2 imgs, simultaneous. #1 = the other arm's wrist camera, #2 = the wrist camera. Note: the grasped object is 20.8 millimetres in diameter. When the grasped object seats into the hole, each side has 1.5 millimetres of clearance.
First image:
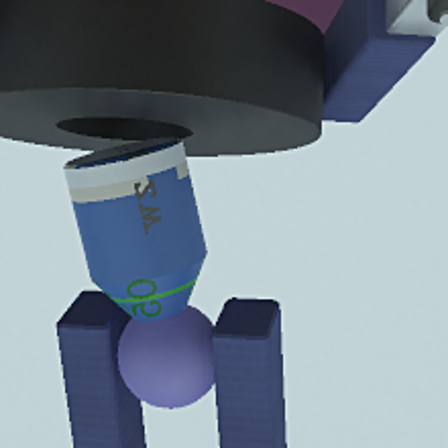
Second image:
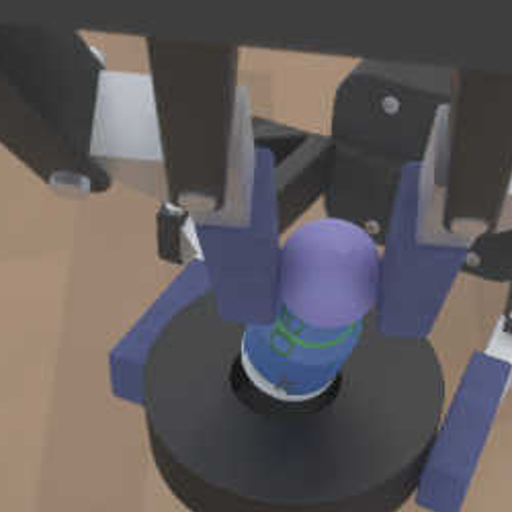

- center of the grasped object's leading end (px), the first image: [122, 150]
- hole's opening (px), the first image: [125, 129]
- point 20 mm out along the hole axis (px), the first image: [118, 245]
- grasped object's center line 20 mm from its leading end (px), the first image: [148, 262]
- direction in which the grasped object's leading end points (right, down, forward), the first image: [-0.21, -0.96, -0.16]
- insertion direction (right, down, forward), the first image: [0.05, -0.99, 0.11]
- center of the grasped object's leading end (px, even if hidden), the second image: [290, 355]
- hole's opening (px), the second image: [286, 376]
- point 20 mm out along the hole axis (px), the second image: [288, 308]
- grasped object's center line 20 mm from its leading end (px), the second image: [309, 315]
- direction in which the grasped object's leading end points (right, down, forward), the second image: [-0.26, 0.30, 0.92]
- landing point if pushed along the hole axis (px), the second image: [289, 367]
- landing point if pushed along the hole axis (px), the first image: [123, 127]
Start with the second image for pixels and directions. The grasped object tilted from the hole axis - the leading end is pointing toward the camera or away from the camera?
away
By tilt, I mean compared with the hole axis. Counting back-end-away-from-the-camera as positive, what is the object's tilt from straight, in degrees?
-19 degrees
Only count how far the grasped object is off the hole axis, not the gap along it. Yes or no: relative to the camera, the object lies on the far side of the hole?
Yes
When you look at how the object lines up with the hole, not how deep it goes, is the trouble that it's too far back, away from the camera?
Yes
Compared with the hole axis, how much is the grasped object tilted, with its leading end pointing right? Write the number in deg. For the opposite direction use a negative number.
-10
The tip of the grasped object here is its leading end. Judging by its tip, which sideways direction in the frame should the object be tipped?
Right
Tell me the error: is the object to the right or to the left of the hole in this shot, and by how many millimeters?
To the right, 0.7 millimeters
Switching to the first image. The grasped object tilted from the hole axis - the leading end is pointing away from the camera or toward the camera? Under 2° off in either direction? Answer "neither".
toward
